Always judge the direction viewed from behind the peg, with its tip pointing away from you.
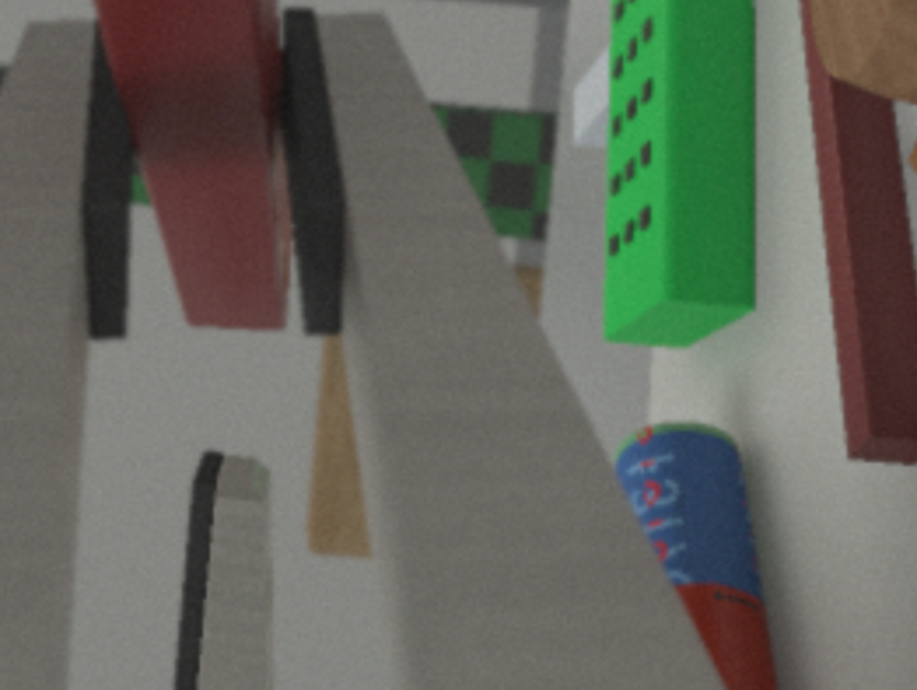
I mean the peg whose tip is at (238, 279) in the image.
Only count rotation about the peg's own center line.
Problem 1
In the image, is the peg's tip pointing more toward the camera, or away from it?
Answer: Away
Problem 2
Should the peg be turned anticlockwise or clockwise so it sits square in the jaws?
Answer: Anticlockwise
